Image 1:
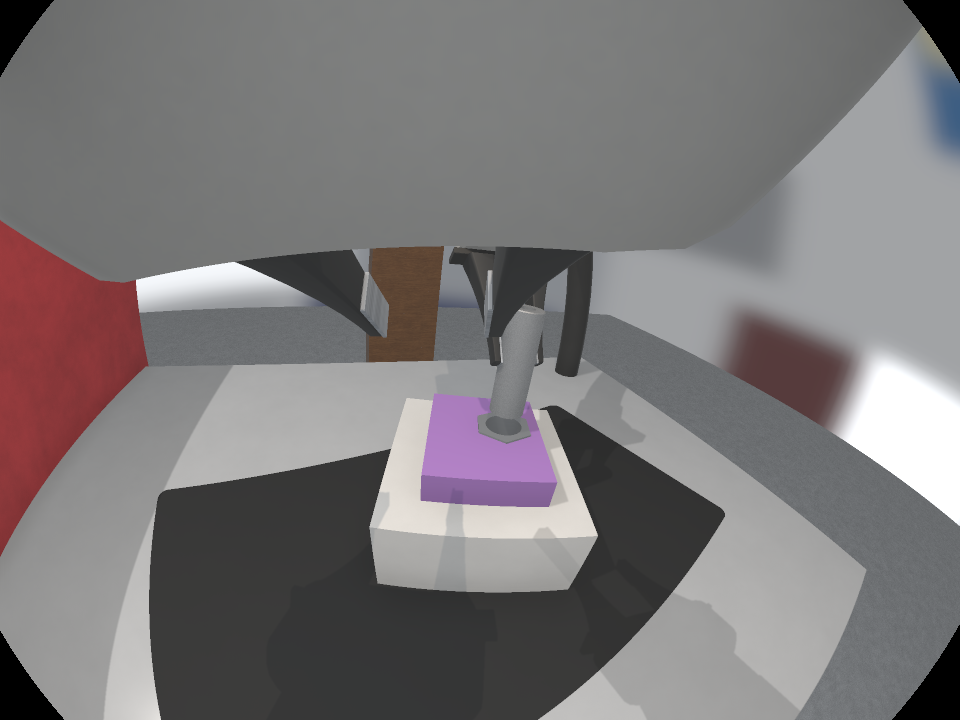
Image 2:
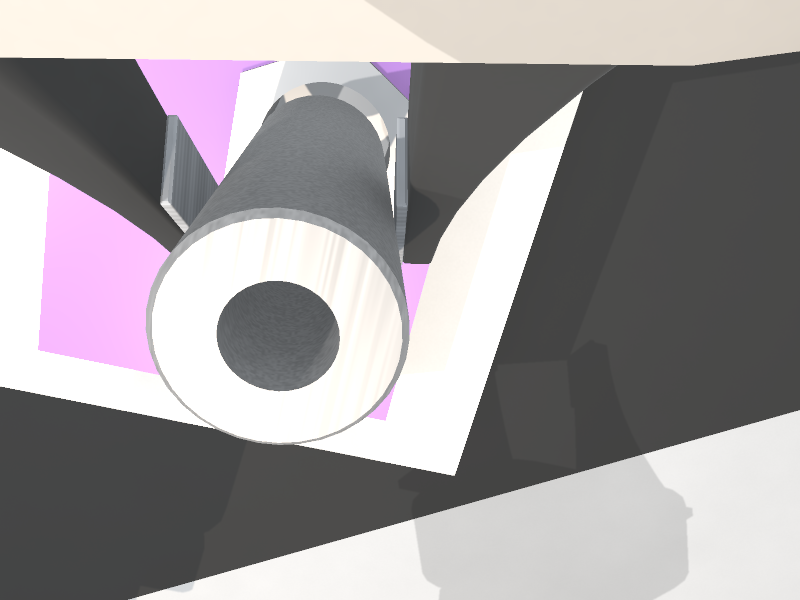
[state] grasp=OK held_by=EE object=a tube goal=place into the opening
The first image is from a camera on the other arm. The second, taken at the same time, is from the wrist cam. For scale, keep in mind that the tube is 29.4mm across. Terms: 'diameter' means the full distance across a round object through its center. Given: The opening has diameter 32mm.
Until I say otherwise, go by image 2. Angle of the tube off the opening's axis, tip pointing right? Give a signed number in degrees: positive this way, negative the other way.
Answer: -2
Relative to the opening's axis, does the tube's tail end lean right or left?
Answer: Right
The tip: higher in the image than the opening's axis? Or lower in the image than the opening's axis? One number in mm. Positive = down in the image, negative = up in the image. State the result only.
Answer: -0.3
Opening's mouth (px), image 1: (503, 425)
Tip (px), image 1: (506, 410)
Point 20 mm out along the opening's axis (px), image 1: (507, 405)
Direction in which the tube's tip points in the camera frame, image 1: [-0.15, 0.93, 0.34]
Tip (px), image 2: (318, 162)
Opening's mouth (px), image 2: (324, 150)
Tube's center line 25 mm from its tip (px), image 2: (312, 190)
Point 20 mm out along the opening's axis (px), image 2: (317, 168)
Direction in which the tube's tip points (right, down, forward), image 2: [-0.05, -0.39, 0.92]
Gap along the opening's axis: 15.1 mm
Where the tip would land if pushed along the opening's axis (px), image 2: (324, 149)
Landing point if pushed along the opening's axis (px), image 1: (503, 425)
